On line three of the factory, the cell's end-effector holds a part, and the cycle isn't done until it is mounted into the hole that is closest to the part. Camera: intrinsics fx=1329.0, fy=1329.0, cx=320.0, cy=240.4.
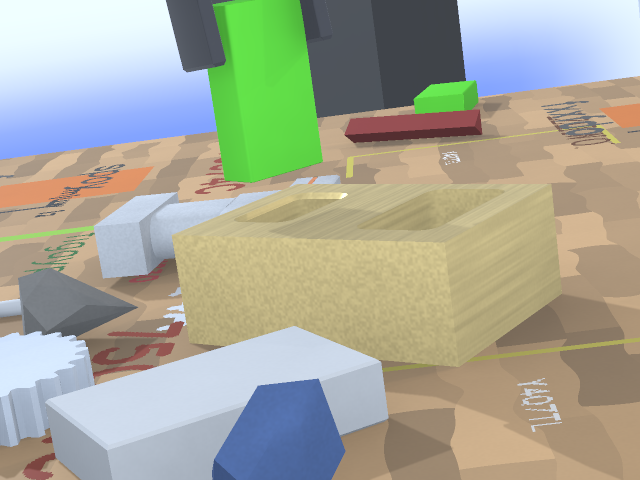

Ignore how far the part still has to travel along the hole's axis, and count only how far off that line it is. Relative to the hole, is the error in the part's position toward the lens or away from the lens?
Toward the lens

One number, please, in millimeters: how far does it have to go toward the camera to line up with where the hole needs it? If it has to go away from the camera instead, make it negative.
-5.7 mm

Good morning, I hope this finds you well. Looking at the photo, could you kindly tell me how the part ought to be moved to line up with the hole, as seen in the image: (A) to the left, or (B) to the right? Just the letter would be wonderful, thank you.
B
